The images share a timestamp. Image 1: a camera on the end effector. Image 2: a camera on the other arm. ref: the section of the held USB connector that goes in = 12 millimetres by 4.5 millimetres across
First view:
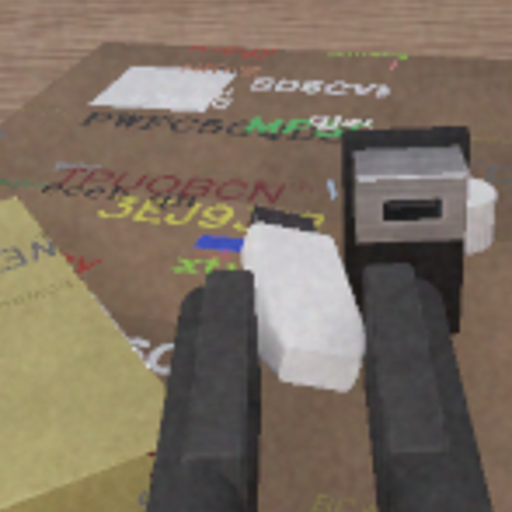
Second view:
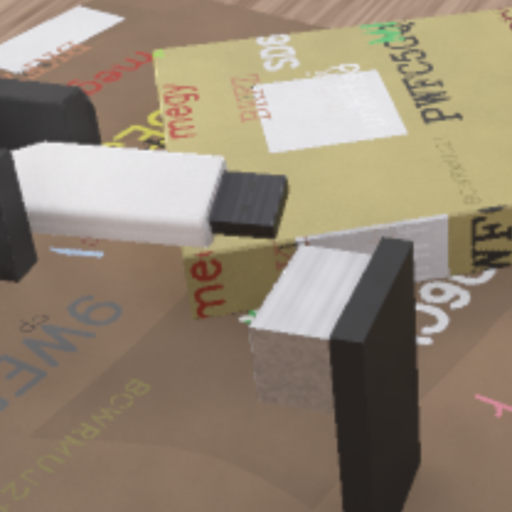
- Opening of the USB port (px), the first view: [412, 210]
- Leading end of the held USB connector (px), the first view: [280, 220]
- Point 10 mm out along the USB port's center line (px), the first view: [417, 233]
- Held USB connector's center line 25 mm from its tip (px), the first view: [296, 282]
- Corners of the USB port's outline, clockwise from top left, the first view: [382, 200], [442, 198], [441, 219], [382, 221]
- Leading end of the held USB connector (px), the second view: [281, 207]
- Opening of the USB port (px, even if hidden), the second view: [278, 320]
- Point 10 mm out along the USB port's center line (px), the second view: [221, 312]
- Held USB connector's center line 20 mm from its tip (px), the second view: [175, 198]
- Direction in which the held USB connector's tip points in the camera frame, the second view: [0.99, 0.08, -0.08]
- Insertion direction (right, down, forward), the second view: [0.97, 0.13, -0.20]
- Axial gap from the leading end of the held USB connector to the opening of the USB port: 9.6 mm
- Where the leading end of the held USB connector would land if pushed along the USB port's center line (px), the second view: [331, 214]
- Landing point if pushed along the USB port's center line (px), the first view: [280, 199]

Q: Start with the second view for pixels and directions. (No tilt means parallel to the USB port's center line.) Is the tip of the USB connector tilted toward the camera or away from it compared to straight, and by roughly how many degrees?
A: Away from the camera, 7°

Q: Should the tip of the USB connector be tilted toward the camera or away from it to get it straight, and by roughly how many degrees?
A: Toward the camera, 7°

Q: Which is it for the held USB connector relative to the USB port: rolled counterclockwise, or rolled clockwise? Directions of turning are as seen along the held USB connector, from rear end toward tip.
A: Clockwise

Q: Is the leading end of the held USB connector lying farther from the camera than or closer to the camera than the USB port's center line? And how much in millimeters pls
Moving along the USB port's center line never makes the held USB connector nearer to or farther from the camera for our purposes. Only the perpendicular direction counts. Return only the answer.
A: 19.3 mm farther

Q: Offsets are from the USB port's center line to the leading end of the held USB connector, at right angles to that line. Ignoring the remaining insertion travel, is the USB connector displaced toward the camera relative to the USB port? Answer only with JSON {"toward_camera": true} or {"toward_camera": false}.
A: {"toward_camera": false}

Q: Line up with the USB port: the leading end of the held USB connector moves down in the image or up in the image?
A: Down

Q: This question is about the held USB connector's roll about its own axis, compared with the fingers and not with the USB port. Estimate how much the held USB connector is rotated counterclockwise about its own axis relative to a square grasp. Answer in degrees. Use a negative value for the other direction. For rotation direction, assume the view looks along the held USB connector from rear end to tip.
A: -18
